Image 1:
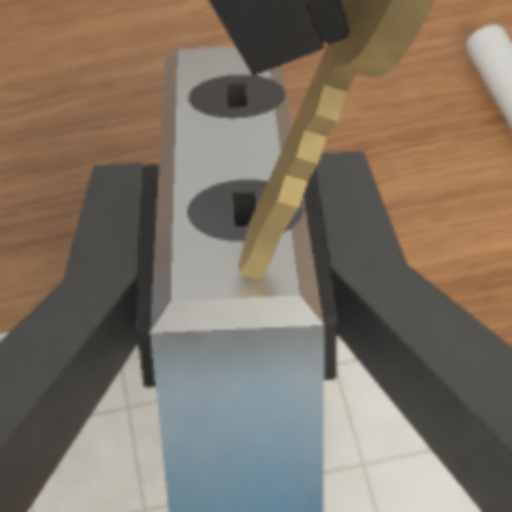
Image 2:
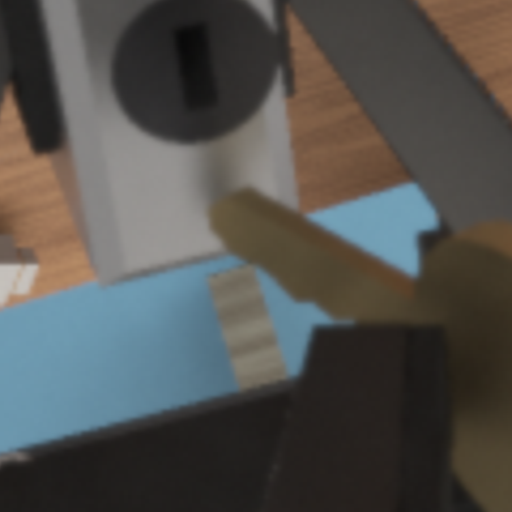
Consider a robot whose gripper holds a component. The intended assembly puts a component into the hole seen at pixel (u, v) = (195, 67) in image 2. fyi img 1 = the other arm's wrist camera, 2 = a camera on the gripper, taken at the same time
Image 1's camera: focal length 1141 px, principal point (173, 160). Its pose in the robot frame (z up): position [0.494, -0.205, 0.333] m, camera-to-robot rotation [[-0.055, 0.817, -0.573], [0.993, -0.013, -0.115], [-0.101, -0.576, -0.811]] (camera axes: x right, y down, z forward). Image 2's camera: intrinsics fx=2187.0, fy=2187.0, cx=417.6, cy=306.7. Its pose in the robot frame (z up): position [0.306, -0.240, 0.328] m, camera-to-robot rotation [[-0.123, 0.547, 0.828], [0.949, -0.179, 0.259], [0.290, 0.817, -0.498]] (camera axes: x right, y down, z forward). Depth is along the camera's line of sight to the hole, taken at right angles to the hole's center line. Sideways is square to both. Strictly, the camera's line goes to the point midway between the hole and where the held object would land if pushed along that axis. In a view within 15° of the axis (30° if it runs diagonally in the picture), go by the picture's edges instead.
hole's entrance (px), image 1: (245, 209)
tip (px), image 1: (248, 271)
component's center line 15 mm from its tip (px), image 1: (306, 141)
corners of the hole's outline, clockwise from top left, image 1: (232, 193), (255, 192), (258, 226), (234, 227)
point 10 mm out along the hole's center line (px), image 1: (241, 126)
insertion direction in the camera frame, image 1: [0.07, 0.87, 0.49]
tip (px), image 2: (219, 213)
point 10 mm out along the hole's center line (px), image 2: (230, 129)
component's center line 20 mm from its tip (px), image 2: (391, 312)
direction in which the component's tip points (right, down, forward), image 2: [-0.65, -0.37, 0.66]
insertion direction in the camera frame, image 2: [-0.31, -0.51, 0.80]
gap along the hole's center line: 1 mm
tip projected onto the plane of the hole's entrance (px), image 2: (217, 210)
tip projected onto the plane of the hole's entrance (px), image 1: (248, 276)
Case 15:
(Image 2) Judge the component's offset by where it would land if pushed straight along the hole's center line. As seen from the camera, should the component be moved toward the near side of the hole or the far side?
near
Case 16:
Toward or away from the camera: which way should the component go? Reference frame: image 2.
Toward the camera
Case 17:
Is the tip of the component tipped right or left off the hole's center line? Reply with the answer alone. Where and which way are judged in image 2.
left
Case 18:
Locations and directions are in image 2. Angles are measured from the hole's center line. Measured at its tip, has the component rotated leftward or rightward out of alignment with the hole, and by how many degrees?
Leftward, 22°
